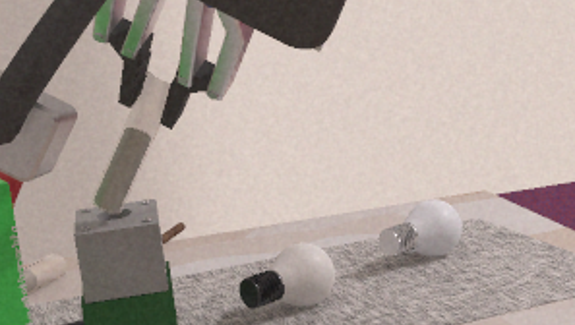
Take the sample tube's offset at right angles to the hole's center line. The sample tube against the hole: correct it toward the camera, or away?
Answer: away
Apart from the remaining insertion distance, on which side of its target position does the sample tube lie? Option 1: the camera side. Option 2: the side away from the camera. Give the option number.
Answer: 1
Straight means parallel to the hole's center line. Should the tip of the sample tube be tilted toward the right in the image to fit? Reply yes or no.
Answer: yes
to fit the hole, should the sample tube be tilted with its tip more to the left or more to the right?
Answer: right
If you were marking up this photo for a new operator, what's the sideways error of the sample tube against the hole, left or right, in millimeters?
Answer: Left, 3.3 mm
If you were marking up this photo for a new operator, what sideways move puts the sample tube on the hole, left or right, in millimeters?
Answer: Right, 3.3 mm
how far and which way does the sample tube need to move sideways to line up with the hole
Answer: 3.3 mm right
